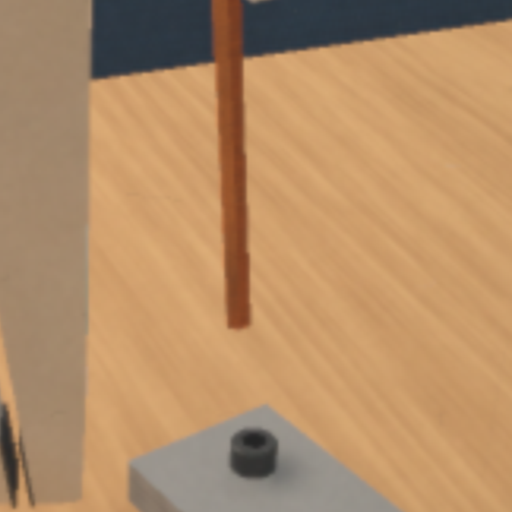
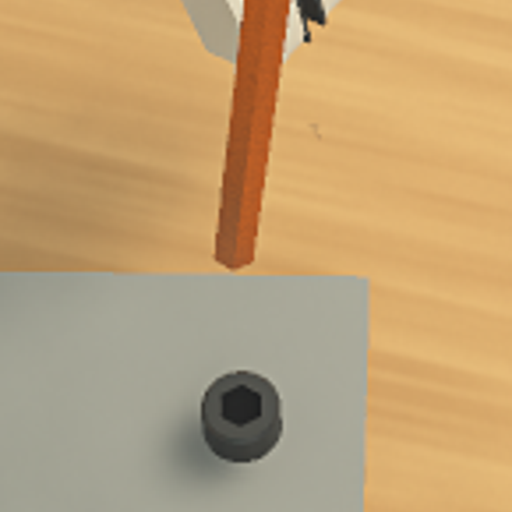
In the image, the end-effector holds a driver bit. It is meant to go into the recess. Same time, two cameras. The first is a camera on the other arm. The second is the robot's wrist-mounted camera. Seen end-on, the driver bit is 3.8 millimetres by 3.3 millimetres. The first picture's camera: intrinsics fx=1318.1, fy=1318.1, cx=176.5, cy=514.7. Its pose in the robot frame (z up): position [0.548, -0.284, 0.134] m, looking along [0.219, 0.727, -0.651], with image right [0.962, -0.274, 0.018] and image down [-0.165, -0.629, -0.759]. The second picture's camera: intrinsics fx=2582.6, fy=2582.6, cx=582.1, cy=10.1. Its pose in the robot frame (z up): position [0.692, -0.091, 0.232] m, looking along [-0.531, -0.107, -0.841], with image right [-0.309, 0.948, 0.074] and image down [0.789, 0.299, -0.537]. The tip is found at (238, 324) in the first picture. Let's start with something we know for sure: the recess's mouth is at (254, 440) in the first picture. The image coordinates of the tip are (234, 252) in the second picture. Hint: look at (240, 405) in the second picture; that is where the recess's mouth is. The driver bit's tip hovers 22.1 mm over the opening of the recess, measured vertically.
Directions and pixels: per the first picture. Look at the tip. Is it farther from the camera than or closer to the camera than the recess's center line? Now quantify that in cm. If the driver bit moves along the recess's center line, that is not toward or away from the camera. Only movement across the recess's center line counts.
0.3 cm closer
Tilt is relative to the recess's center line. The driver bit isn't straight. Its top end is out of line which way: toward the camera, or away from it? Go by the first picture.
away
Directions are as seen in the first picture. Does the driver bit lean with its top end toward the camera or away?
away
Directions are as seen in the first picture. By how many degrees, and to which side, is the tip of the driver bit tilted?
5° to the right
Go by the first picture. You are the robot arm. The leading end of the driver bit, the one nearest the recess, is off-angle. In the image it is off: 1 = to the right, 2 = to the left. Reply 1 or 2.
1
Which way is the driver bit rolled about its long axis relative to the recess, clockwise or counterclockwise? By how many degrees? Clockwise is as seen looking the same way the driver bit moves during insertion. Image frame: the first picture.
1° clockwise
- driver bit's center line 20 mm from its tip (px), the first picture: (233, 188)
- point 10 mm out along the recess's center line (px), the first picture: (258, 386)
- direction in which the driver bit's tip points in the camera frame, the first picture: [0.06, 0.80, 0.60]
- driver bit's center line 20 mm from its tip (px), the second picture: (249, 131)
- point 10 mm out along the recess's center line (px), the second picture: (236, 359)
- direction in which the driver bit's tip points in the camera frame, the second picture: [-0.17, 0.55, 0.81]
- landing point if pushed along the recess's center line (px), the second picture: (243, 361)
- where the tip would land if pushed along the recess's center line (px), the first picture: (231, 450)
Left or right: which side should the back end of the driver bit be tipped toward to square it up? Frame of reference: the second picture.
Left
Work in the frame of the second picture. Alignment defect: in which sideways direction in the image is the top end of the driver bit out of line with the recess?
Right
